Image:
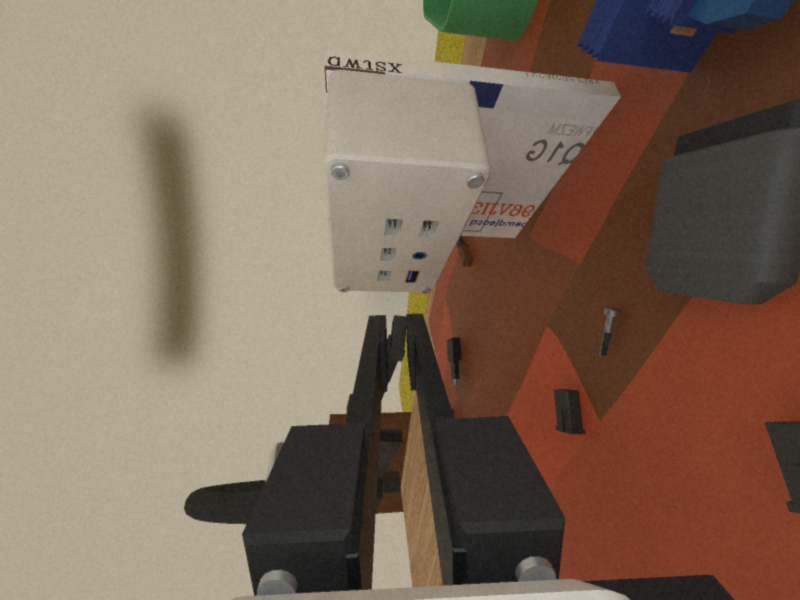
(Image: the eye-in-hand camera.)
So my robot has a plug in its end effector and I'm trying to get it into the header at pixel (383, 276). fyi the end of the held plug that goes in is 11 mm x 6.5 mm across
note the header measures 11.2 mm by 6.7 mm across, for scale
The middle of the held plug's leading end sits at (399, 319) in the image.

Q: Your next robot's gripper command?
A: Swing the plug's rear end 7.3° right, pivoting on its leading end. Shift the plug 7.0 mm left and 0.7 mm towards the camera. Then guide it straight in.
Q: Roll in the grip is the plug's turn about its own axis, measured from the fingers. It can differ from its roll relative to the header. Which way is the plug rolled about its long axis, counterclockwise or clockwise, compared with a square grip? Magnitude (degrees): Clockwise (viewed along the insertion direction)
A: Clockwise, 6.5°
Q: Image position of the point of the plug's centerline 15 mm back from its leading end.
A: (396, 349)
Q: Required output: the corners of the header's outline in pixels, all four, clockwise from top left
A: (378, 270), (391, 271), (389, 281), (376, 281)
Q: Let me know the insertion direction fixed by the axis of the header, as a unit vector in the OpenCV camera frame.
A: [-0.04, -0.91, 0.41]
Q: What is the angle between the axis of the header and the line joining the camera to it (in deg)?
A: 61.5°
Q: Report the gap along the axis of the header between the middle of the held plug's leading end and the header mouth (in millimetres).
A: 24.2 mm
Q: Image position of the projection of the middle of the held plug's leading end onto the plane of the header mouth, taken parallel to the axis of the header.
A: (397, 276)
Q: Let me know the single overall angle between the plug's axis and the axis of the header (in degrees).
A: 7.5°
